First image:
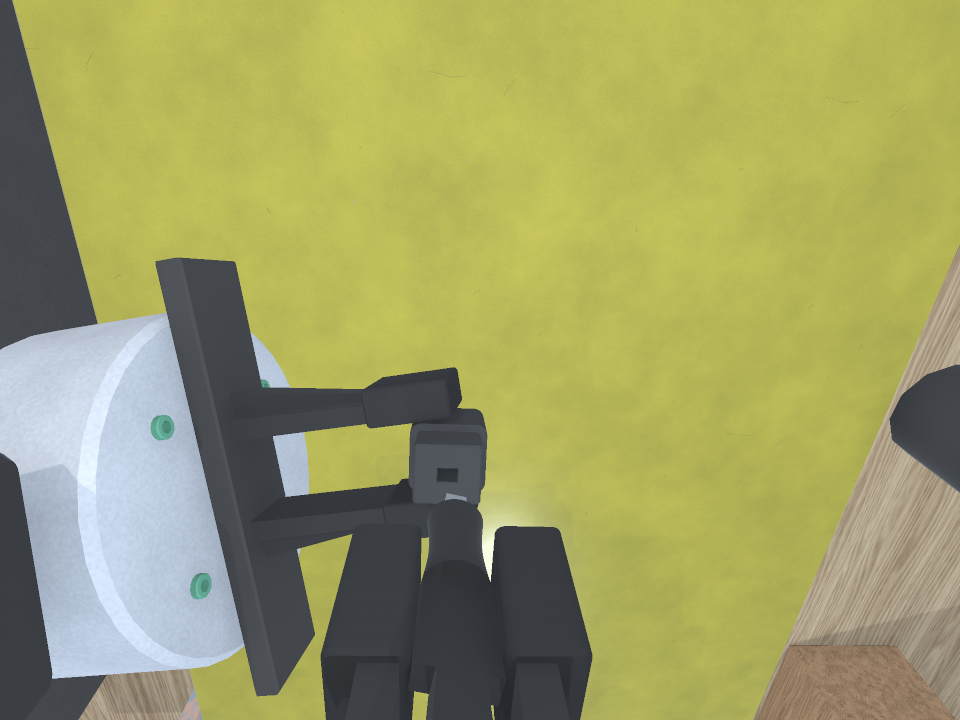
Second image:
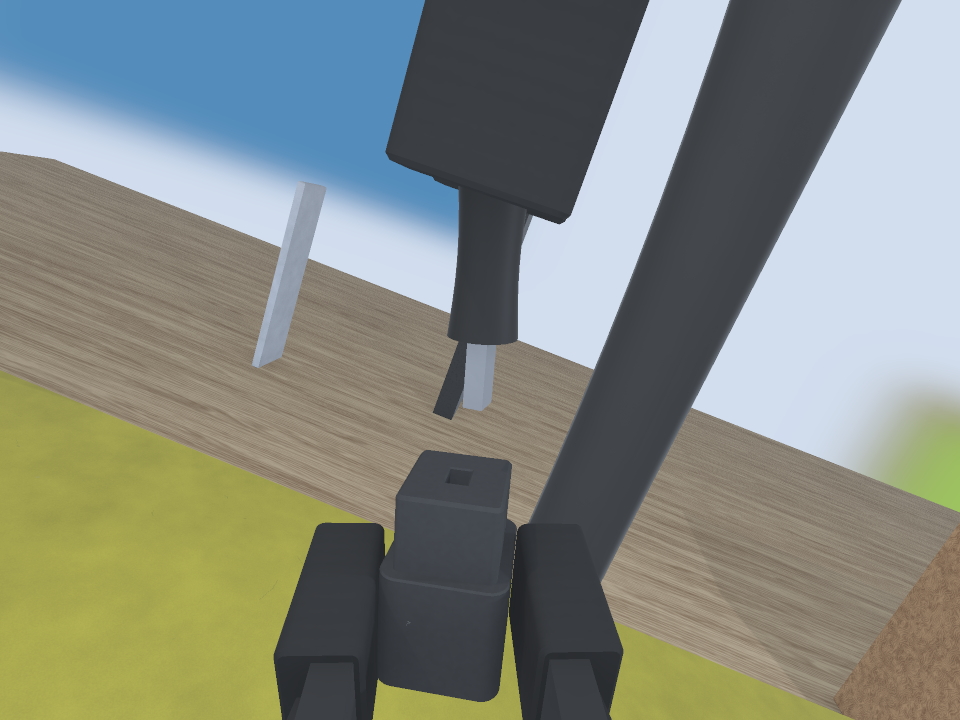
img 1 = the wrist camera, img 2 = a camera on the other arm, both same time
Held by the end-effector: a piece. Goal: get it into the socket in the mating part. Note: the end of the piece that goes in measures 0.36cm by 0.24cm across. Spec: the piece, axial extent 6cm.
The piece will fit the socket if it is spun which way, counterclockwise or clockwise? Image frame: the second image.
counterclockwise
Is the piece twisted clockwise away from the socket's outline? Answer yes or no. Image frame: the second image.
Yes
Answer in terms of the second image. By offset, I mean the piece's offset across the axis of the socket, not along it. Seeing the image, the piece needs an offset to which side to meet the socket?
The left
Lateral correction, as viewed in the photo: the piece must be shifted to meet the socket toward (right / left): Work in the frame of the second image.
Left
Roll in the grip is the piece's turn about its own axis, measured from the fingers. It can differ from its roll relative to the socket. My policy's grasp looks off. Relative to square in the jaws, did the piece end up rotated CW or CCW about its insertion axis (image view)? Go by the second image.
CW
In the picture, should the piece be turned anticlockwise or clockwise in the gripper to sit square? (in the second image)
anticlockwise
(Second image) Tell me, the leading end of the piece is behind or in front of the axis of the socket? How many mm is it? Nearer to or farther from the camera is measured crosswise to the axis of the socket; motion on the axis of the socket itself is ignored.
behind, 1.3 mm
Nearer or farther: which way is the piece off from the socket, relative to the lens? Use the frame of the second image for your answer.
Farther
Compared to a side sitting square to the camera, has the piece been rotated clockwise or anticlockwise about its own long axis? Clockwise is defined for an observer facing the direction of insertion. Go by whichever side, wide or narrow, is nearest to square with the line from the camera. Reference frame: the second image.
clockwise
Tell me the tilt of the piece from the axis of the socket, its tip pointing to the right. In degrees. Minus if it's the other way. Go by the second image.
0
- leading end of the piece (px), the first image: [455, 501]
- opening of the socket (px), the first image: [447, 475]
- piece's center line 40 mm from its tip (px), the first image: [457, 661]
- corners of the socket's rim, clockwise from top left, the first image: [437, 468], [457, 469], [457, 482], [437, 481]
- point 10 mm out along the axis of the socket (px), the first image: [446, 496]
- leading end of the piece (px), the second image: [477, 405]
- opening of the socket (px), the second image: [458, 475]
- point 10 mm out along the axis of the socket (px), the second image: [464, 397]
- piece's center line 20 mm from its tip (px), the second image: [490, 233]
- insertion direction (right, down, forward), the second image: [-0.08, 0.97, 0.24]
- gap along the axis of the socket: 8.7 mm
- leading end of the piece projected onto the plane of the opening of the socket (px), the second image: [471, 472]
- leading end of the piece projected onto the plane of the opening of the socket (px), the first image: [454, 482]
